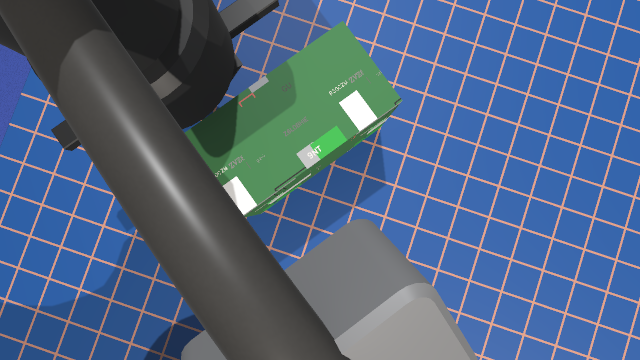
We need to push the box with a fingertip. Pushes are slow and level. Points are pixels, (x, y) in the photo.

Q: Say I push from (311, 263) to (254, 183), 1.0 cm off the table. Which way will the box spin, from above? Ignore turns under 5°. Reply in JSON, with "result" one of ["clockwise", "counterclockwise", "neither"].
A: {"result": "clockwise"}
